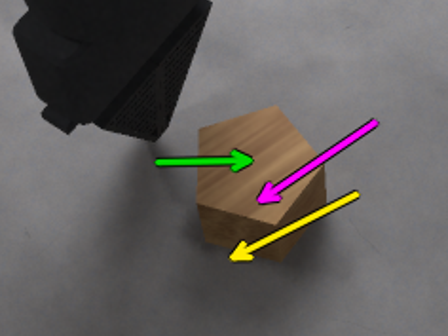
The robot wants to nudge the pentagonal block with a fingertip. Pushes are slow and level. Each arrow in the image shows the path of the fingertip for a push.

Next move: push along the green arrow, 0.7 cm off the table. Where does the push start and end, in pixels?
From [158, 162] to [249, 160]

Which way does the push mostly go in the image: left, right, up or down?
right

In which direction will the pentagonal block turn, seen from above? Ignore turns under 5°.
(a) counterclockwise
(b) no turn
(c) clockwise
c
